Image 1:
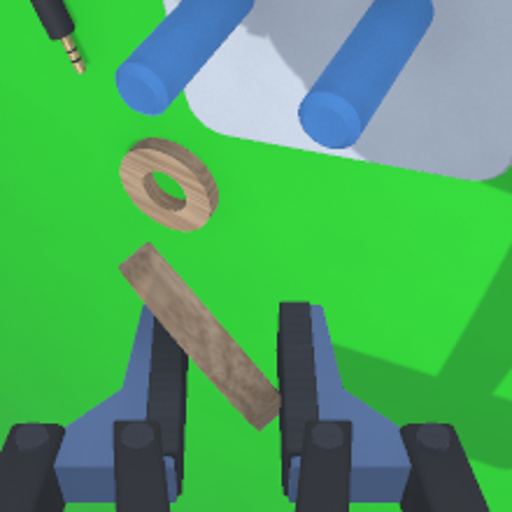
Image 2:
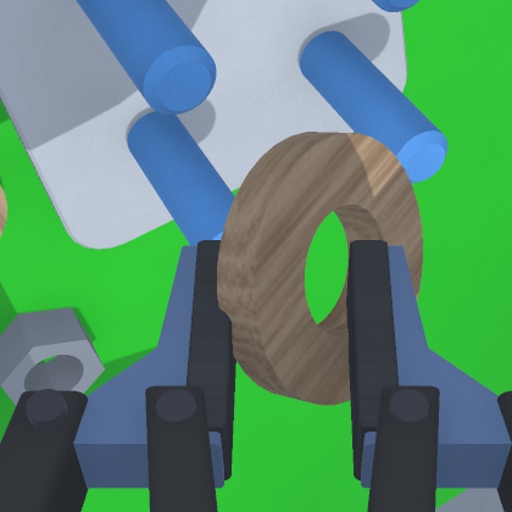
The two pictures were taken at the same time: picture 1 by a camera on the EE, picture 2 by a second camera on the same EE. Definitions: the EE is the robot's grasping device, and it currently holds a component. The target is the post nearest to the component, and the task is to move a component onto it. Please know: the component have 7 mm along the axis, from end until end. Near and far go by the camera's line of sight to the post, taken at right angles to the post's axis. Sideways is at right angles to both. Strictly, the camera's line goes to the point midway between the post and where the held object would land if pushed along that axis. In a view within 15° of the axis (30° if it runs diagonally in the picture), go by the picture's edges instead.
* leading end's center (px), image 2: [308, 265]
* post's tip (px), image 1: [325, 127]
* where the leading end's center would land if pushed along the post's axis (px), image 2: [168, 76]
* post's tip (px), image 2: [184, 86]
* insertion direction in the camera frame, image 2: [-0.46, -0.64, 0.62]
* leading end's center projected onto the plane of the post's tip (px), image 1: [336, 143]
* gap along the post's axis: 51.2 mm
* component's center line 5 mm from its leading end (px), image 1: [197, 342]
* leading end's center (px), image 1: [219, 323]
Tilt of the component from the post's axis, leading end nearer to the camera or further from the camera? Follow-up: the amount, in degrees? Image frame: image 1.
nearer, 31.6°
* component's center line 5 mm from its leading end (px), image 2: [336, 269]
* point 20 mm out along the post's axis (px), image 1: [282, 189]
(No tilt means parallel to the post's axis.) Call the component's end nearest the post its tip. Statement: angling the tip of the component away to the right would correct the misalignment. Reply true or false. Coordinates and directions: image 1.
false
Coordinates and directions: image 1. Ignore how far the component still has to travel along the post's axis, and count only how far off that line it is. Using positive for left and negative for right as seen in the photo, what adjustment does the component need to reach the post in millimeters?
+3.7 mm
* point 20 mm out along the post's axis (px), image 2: [233, 151]
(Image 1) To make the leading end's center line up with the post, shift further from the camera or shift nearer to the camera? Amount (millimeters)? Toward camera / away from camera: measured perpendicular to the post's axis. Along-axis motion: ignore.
nearer, 1.9 mm
